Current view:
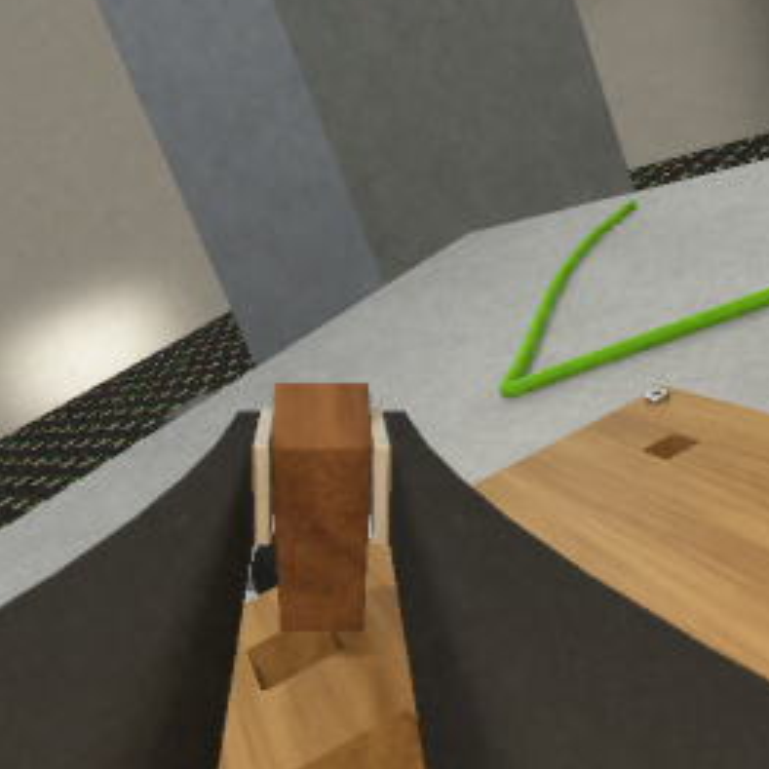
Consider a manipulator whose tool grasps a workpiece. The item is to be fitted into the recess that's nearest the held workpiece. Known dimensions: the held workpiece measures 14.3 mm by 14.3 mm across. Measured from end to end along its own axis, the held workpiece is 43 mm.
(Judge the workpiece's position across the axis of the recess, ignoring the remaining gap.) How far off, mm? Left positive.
-8.1 mm

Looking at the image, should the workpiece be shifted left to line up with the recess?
Yes

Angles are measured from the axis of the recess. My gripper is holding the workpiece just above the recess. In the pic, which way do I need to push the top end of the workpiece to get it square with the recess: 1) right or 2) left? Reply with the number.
2

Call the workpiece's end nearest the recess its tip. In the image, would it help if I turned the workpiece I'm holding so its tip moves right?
Yes

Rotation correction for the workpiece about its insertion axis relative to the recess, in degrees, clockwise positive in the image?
-20.8

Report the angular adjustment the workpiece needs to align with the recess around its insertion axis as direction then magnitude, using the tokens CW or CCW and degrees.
CCW 20.8

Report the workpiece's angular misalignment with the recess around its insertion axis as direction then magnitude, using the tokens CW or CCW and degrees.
CW 20.8

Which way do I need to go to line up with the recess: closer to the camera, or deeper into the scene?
Closer to the camera.

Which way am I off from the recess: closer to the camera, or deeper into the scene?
Deeper into the scene.

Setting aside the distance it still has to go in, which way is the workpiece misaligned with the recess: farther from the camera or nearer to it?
Farther

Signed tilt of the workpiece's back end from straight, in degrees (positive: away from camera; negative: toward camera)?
-28.8°

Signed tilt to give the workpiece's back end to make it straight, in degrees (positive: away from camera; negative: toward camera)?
+28.8°
